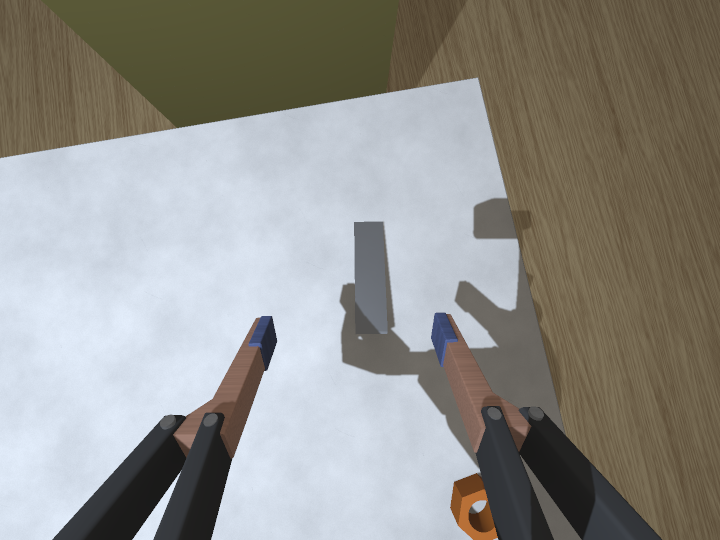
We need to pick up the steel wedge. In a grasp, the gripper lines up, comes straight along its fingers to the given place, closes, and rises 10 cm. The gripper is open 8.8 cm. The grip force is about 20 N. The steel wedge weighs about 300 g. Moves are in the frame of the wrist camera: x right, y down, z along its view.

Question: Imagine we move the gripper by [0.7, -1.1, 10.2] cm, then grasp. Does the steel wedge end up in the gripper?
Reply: Yes
